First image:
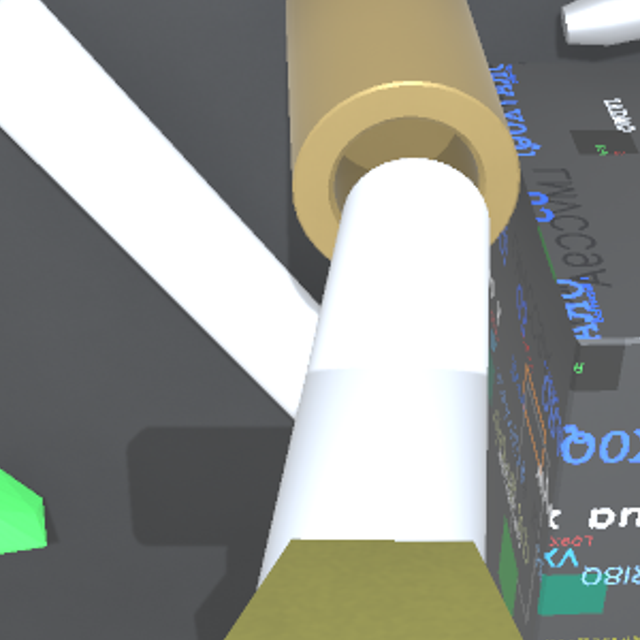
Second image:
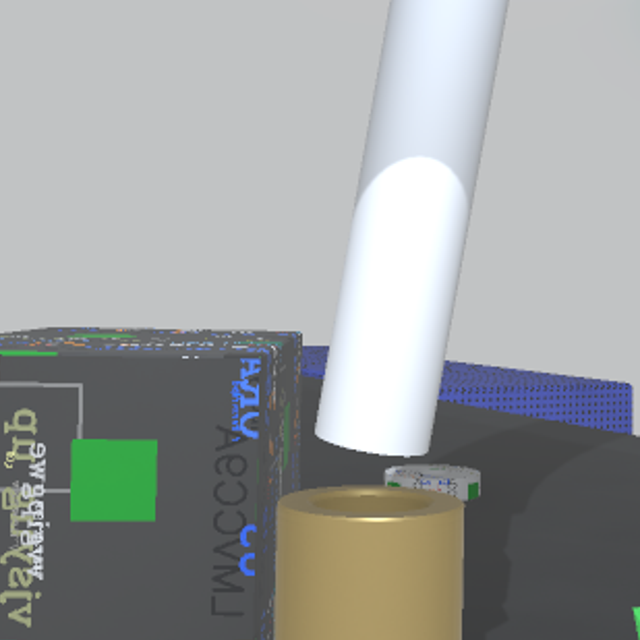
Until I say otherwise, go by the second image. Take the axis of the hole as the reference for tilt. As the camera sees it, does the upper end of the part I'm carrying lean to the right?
Yes

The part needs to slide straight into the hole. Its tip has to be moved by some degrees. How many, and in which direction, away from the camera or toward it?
4.0 degrees, toward the camera.

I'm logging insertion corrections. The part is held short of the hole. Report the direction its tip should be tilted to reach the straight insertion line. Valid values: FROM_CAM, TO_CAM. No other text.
TO_CAM

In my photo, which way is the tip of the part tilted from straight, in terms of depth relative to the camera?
Away from the camera
